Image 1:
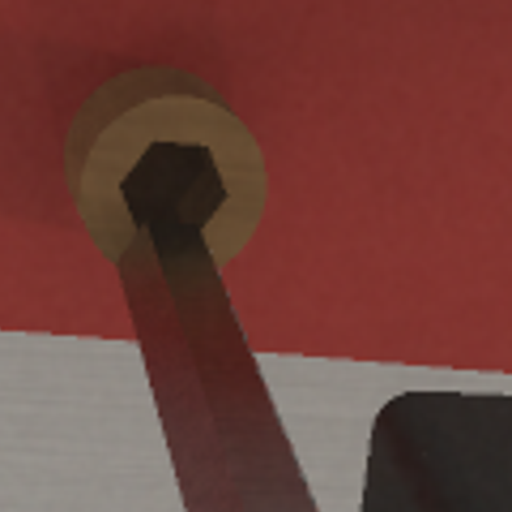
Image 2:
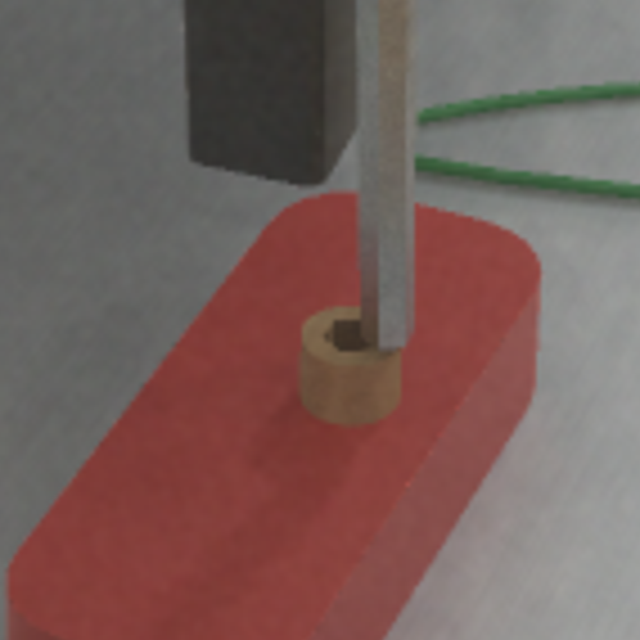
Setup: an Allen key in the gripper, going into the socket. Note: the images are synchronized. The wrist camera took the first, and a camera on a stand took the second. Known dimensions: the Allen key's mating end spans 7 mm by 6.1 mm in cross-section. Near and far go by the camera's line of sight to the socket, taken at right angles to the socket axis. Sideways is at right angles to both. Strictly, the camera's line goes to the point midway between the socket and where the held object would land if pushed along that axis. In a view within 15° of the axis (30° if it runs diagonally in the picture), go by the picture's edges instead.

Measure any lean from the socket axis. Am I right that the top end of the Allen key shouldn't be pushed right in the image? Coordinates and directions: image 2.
No
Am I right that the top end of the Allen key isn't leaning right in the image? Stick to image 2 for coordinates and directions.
Yes
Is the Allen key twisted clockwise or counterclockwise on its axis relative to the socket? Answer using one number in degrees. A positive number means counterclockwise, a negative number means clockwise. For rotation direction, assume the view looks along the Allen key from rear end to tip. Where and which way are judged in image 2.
+3
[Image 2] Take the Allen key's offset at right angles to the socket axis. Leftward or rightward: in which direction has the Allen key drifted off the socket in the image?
Rightward
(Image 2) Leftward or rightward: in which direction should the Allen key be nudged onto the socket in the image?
Leftward
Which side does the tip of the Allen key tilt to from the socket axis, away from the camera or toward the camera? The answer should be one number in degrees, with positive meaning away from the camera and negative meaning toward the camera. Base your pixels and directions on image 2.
+3
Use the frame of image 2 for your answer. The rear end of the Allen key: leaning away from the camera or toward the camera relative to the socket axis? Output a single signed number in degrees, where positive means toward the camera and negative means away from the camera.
+3
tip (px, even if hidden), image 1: (166, 264)
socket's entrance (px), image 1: (173, 191)
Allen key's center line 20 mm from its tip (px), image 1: (198, 355)
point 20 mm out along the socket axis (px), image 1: (225, 277)
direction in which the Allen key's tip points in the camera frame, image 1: [-0.04, -0.40, 0.92]
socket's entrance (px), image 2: (352, 335)
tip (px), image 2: (387, 336)
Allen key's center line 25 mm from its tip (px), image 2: (387, 179)
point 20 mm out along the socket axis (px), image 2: (355, 205)
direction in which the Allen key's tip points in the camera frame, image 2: [-0.05, 0.81, 0.58]
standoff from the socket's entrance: 1 mm
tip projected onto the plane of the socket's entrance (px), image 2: (386, 344)
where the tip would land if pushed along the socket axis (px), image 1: (163, 259)
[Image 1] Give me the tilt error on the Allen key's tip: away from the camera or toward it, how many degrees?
Away from the camera, 2°
